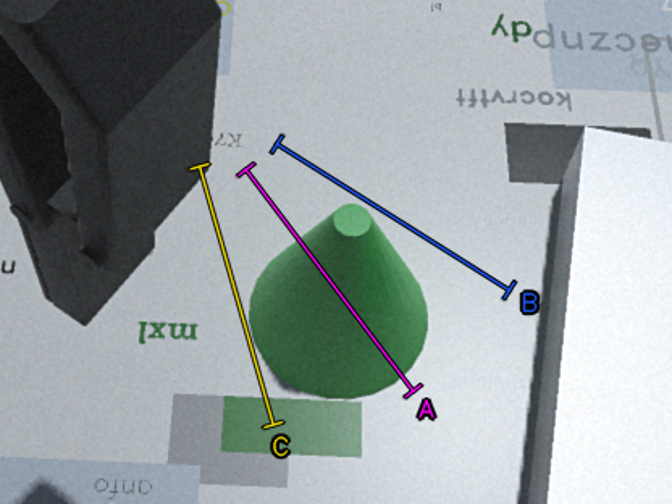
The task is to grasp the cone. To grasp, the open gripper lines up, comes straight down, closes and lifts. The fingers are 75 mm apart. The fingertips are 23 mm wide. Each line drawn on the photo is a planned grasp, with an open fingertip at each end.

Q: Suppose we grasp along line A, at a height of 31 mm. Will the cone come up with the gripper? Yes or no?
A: Yes
